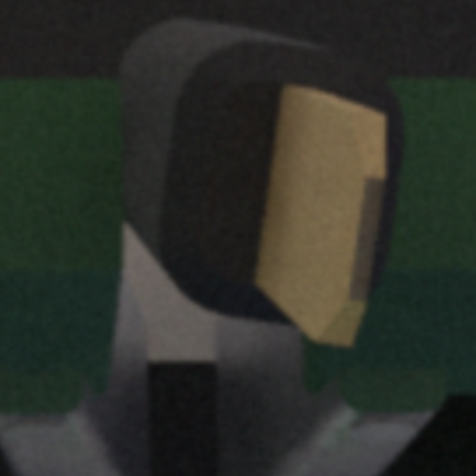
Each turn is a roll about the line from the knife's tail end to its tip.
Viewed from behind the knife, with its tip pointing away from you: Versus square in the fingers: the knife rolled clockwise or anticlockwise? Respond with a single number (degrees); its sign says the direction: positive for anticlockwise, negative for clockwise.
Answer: 8
